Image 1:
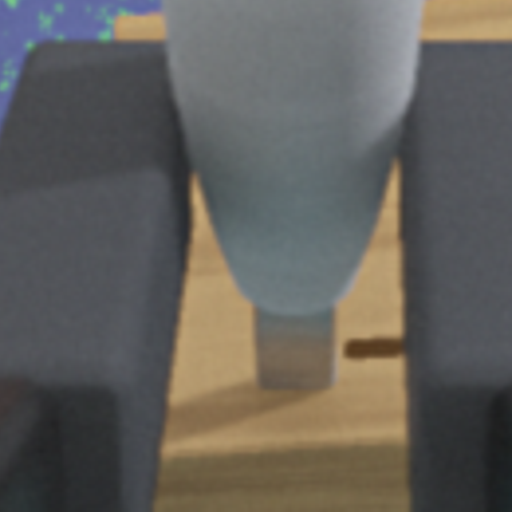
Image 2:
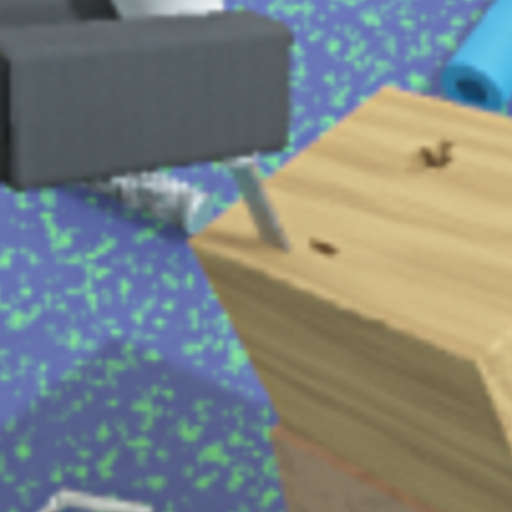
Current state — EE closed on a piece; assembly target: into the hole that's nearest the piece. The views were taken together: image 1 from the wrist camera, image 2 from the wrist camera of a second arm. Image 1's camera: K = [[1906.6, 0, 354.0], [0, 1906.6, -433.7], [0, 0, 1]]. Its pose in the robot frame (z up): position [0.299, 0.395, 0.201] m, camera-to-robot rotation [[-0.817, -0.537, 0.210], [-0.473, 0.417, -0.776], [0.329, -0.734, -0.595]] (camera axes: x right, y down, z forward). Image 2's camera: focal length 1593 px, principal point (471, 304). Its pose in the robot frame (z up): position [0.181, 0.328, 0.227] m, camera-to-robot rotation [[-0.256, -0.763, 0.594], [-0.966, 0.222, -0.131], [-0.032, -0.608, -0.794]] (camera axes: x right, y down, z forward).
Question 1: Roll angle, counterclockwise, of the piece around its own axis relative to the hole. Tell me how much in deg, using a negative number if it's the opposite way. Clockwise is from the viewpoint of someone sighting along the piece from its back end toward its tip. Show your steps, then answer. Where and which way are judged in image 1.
Across its tip, its midline runs from (254, 380) to (335, 381)
Matched to the hole, that would run from (254, 382) to (335, 379)
So it's rolled about 3° clockwise
Answer: -3
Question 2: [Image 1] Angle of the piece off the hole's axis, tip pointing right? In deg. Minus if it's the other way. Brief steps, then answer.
Tip at (295, 381)
30 mm back along its center line: (293, 108)
If it were straight, that would be at (264, 109)
The difference has a component of 28.4 px right
At about 18.52 px/mm, that's 28.4 / 18.52 = 1.5 mm
Its back end leans asin(1.5 / 30) = 3° that way, so its tip points left
Answer: -3
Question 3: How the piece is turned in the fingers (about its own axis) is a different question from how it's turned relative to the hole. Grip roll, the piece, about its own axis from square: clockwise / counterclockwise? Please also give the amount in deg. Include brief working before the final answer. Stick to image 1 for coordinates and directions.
Across its tip, its midline runs from (254, 380) to (335, 381)
Square in the fingers, that would run from (254, 380) to (335, 381)
So it's rolled about 0°
Answer: 0 deg
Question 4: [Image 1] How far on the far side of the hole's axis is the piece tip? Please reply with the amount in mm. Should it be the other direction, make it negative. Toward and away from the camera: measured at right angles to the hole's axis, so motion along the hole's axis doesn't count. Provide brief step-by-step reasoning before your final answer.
Image 1: tip at (295, 381), hole at (383, 347)
Image 2: tip at (276, 243), hole at (321, 247)
Let g be the gap along the axis, d the offset away from image 1's camera, and s the offset to the right in image 1
s ≈ -5.9 mm
In image 1 it looks -1.7 mm out along the axis: 0.46 g + 0.88 d + 0.04 s = -1.7
In image 2 it looks 2.4 mm out along the axis: 0.85 g + 0.26 d - 0.46 s = 2.4
Solving: g = 0.2 mm, d = -1.8 mm
Answer: -1.8
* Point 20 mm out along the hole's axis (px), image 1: (375, 176)
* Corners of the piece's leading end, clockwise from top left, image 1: (255, 371), (335, 372), (335, 390), (254, 390)
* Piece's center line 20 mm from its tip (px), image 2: (212, 99)
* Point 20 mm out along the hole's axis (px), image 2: (253, 99)
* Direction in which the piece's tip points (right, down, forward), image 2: [0.26, 0.74, 0.62]
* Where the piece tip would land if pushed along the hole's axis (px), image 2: (277, 245)
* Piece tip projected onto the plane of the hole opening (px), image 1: (295, 382)
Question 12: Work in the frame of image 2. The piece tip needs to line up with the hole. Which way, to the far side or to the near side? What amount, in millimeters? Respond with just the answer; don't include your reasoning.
Near side, 4.3 mm
